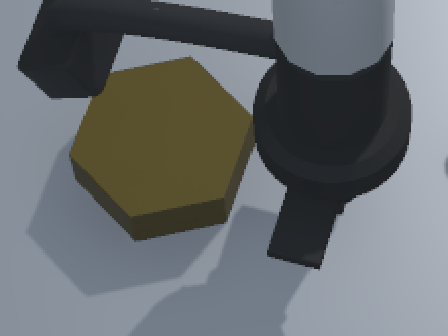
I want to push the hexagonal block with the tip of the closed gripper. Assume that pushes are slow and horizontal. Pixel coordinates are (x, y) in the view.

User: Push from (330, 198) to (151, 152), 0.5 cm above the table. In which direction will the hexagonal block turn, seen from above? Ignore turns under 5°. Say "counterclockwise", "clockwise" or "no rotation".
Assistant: no rotation
